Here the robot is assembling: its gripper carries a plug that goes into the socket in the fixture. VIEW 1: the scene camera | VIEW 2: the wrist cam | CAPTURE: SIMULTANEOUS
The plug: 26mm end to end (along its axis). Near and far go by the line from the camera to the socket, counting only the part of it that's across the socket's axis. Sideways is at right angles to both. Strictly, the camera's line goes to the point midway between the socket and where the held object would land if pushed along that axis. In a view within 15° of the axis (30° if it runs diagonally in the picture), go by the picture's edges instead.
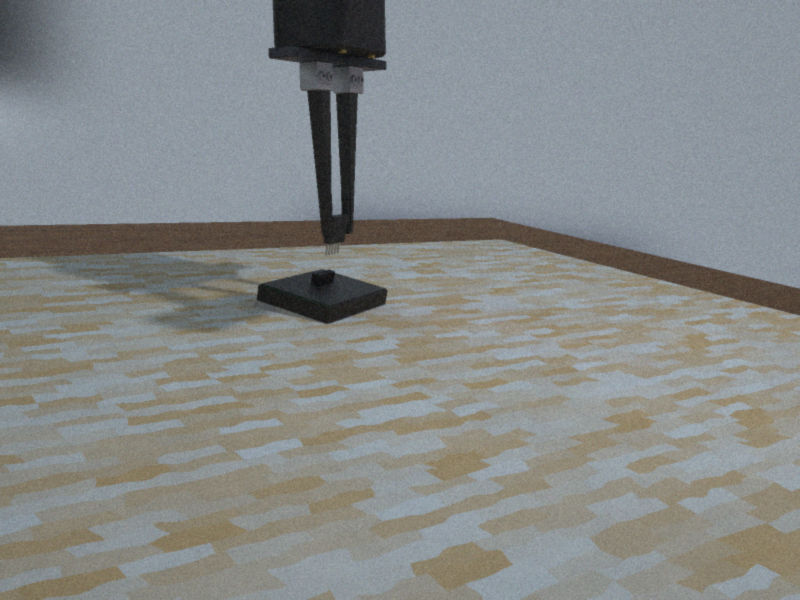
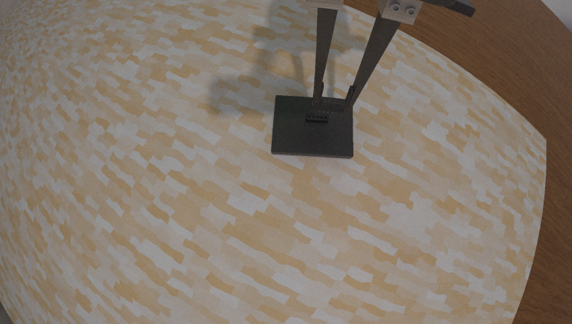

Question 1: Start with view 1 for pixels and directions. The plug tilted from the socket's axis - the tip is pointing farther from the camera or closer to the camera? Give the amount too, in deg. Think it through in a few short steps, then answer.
If it were straight, the plug would be seen about 77° from end-on
It's seen about 76° from end-on
Its back end leans 77 - 76 = 1° closer to the camera, so its tip points farther from the camera
Answer: 1° farther
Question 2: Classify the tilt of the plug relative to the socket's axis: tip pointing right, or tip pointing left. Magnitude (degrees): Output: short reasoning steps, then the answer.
Tip at (331, 254)
20 mm back along its center line: (337, 224)
If it were straight, that would be at (336, 224)
The difference has a component of 1.0 px right
At about 1.54 px/mm, that's 1.0 / 1.54 = 0.6 mm
Its back end leans asin(0.6 / 20) = 2° that way, so its tip points left
Answer: 2° left
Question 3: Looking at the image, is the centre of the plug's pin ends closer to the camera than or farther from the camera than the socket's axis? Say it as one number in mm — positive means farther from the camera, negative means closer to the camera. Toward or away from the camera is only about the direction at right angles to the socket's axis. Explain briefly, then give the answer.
View 1: tip at (331, 254), socket at (323, 272)
View 2: tip at (327, 112), socket at (317, 116)
Let g be the gap along the axis, d the offset away from view 1's camera, and s the offset to the right in view 1
s ≈ 3.2 mm
In view 1 it looks 12.4 mm out along the axis: 0.97 g + 0.25 d = 12.4
In view 2 it looks 6.4 mm across the axis (right is positive): 0.66 d + 0.75 s = 6.4
Solving: g = 11.2 mm, d = 6.1 mm
Answer: +6.1
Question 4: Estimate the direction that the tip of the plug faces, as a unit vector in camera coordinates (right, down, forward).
[-0.20, 0.94, 0.28]
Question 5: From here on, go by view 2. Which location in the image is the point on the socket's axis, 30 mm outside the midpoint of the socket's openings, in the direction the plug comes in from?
(322, 102)
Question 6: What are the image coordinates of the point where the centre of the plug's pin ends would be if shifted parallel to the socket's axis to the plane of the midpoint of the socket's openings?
(325, 117)
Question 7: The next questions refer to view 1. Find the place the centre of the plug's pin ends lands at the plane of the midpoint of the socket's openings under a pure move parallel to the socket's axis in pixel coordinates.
(329, 270)
